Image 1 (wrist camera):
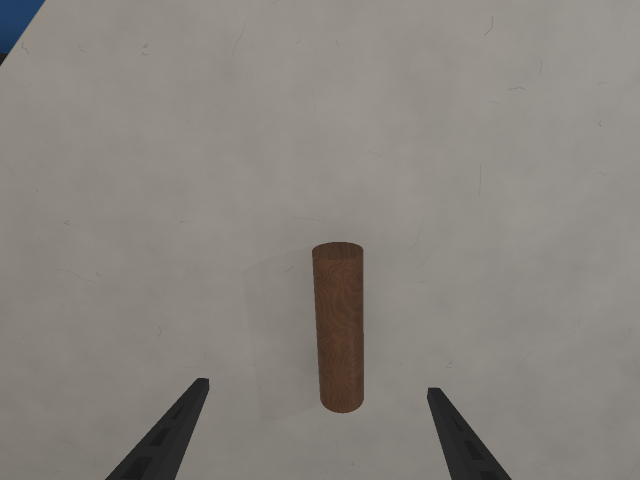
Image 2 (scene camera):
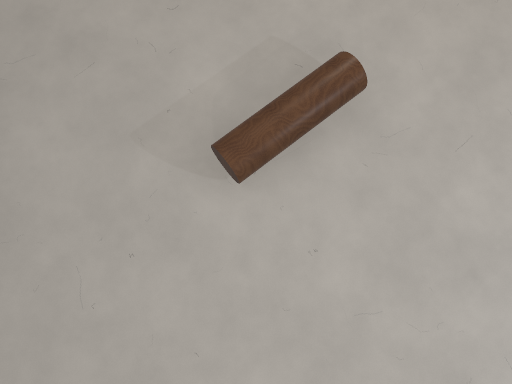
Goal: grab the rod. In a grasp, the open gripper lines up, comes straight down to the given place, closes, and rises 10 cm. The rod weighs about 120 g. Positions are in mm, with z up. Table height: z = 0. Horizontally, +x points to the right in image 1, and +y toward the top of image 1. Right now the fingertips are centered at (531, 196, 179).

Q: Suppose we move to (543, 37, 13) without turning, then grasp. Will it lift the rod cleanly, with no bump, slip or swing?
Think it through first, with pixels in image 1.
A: Open fingertips: (293, 395) and (377, 398)
Their height above the table: 13 mm
Way in: clear.
Between the pads: nothing. They close 5 mm to the side of it.
Answer: No

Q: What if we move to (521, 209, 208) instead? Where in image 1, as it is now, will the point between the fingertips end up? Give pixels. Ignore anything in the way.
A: (282, 424)

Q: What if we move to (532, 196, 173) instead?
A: (321, 377)
